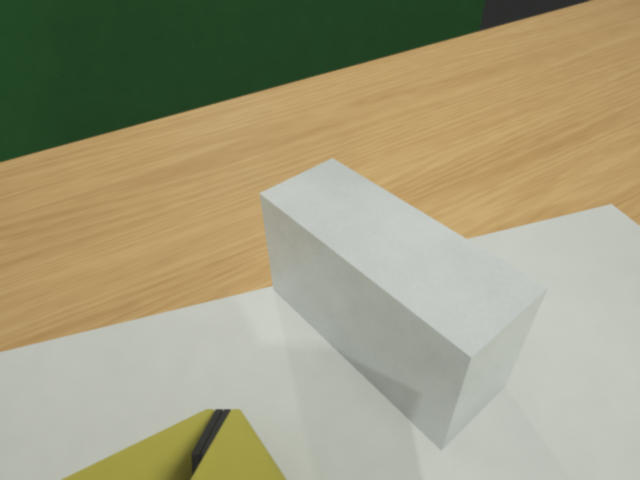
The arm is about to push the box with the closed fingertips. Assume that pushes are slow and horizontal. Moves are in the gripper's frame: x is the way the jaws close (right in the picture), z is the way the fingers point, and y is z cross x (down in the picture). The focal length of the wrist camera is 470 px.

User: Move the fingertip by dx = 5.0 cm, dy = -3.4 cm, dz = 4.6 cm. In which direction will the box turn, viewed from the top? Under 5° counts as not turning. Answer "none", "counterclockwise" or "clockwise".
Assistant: clockwise

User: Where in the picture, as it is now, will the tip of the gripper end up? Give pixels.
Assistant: (381, 280)
